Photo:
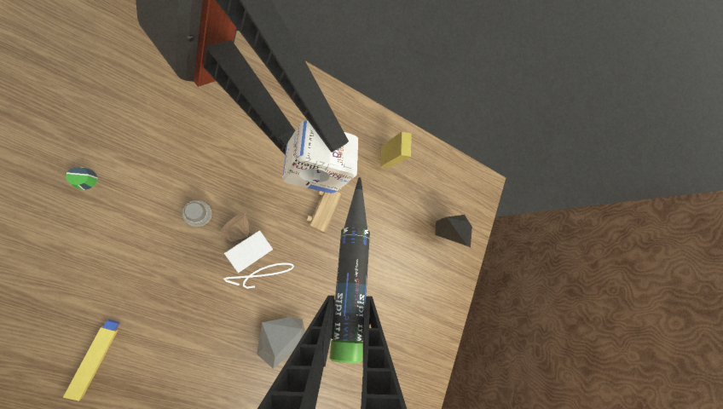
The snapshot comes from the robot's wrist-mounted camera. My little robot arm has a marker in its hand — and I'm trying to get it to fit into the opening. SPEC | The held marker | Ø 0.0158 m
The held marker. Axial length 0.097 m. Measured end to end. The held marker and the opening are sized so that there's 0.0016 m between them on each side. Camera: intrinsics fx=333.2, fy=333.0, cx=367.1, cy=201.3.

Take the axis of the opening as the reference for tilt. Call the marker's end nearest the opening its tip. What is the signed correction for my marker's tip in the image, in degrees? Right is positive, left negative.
-2°
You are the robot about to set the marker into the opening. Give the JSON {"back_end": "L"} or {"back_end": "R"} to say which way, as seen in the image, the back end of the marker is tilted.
{"back_end": "L"}
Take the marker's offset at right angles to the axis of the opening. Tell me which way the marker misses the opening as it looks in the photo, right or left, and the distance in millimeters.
Right, 27 millimeters
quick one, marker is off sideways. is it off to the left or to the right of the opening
to the right
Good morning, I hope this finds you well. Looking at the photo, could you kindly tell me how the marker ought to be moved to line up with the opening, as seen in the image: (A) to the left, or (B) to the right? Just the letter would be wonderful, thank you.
A
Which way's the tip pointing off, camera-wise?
Toward the camera.
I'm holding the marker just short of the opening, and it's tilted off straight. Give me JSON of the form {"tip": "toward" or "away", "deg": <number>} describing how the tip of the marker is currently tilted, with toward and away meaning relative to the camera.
{"tip": "toward", "deg": 2}
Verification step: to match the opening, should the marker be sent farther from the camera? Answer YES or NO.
YES
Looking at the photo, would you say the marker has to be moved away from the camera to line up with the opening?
Yes
